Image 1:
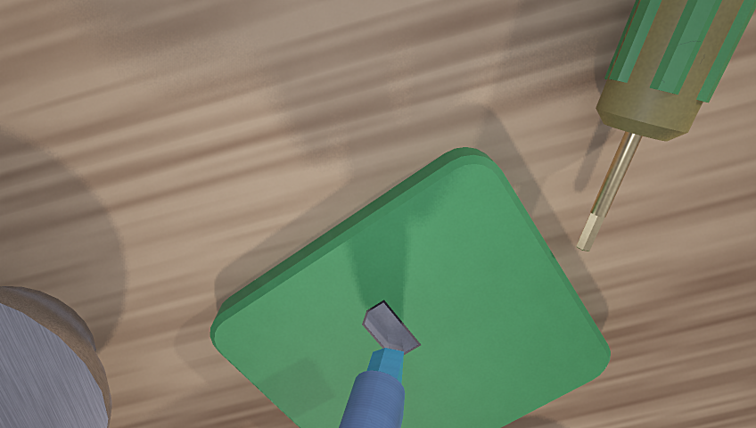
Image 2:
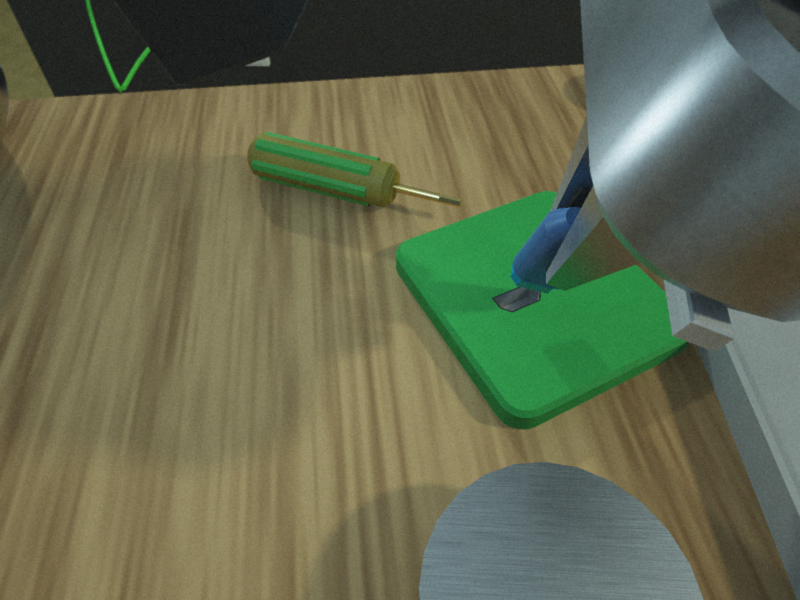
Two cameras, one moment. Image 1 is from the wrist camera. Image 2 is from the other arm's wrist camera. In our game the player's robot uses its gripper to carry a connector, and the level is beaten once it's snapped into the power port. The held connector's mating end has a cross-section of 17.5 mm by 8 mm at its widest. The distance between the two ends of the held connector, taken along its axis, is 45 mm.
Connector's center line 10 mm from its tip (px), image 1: x=378, y=403
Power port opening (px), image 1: x=389, y=331
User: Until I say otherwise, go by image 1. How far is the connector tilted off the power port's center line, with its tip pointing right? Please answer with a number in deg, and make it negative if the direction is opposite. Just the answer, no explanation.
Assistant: 17
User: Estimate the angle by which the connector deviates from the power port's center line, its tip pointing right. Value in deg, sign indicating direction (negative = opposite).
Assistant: 17
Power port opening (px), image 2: x=519, y=297
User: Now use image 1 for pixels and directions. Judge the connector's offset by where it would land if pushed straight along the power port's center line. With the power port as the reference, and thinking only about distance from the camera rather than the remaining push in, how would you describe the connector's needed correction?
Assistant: Closer to the camera
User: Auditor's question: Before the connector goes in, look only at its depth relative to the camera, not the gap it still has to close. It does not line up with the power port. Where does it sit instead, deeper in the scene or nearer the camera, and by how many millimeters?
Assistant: Deeper in the scene, 3.1 mm
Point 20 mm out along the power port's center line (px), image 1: x=394, y=382
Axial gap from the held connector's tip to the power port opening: 11.9 mm
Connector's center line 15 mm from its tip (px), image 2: x=548, y=263
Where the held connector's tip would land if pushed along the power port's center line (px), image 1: x=385, y=340
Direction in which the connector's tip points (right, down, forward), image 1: [0.24, -0.54, 0.81]
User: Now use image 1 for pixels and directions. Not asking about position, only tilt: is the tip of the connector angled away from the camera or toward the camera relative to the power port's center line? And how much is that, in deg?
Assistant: Toward, 10°
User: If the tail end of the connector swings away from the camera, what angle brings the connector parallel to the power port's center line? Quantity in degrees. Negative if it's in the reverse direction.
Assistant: -10
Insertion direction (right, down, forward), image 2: [0.00, 0.64, 0.77]
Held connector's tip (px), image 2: x=533, y=280
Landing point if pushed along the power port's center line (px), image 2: x=527, y=300
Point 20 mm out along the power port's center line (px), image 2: x=528, y=262
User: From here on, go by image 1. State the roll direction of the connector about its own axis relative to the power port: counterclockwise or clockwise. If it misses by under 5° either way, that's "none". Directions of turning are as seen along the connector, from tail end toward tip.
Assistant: Clockwise
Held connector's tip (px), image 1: x=387, y=369
